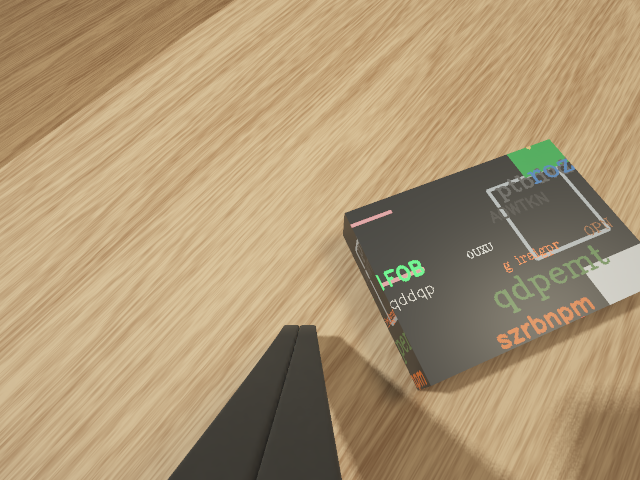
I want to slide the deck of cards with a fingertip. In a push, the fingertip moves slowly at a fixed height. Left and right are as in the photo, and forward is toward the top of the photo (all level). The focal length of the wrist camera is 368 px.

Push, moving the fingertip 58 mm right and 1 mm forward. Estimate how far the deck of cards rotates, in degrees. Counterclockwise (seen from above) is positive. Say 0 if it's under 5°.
19
